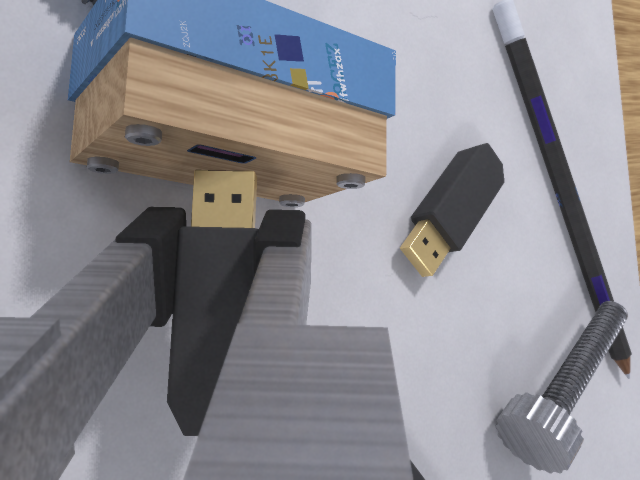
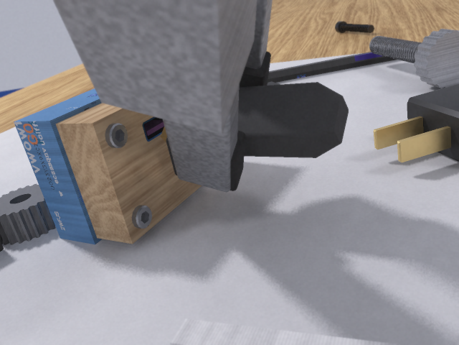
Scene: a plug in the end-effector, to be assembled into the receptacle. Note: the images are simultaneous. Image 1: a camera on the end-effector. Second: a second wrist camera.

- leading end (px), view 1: (226,173)
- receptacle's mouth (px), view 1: (222,154)
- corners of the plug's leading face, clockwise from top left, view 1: (194,169), (254,170), (257,176), (198,175)
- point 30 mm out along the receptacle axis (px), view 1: (213,304)
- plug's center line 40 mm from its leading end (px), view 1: (215,377)
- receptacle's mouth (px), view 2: (158,124)
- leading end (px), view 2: (171,123)
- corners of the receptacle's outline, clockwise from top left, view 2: (143,124), (169,109), (173,124), (147,140)
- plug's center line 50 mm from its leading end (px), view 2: (340,119)
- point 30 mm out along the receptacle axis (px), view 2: (248,123)
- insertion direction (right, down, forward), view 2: [-0.85, -0.04, 0.53]
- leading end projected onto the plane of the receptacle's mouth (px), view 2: (161,123)
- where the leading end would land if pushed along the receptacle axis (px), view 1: (227,155)
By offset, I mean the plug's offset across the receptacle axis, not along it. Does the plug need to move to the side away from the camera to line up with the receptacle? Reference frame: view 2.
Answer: No
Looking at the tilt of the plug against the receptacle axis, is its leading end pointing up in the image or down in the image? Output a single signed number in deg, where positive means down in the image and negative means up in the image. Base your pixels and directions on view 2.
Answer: 0
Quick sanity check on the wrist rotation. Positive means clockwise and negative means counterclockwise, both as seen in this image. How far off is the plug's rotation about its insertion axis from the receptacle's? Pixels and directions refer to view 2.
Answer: -36°
